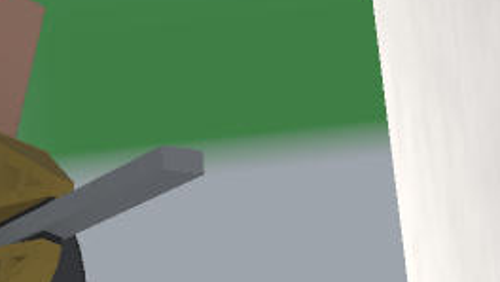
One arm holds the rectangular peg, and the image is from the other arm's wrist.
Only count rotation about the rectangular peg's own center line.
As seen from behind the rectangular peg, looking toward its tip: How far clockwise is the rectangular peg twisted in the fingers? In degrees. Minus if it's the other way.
+15
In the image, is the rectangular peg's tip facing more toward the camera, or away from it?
Toward
